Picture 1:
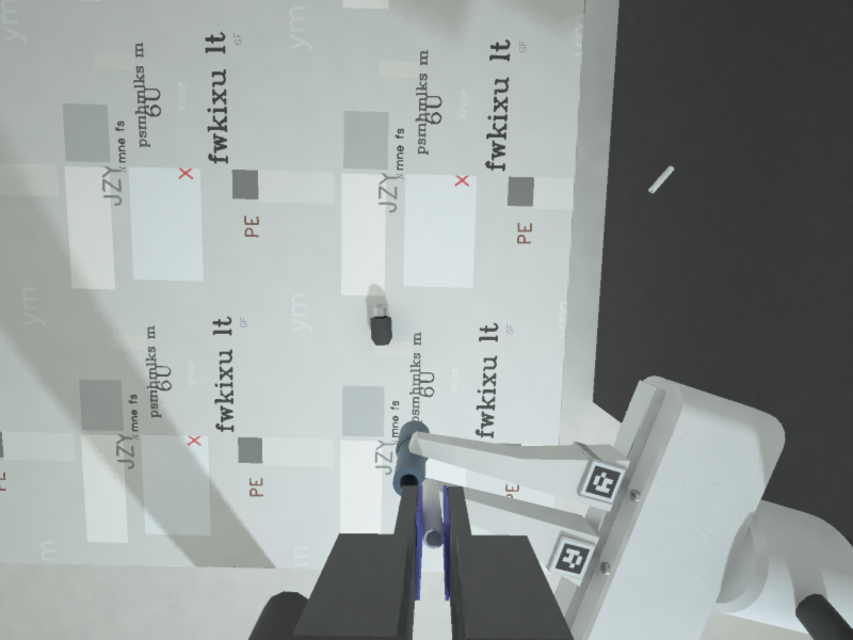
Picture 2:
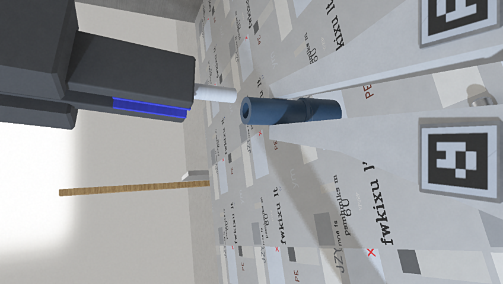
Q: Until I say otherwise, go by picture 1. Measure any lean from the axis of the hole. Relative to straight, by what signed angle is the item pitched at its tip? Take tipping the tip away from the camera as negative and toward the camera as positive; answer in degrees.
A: -1.5°
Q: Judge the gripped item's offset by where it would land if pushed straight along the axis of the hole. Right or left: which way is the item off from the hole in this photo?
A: It's off to the right.
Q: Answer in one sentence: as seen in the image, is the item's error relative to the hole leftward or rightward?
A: Its error is rightward.
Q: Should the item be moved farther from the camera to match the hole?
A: Yes
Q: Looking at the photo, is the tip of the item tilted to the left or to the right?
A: To the left.
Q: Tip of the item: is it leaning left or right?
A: Left.
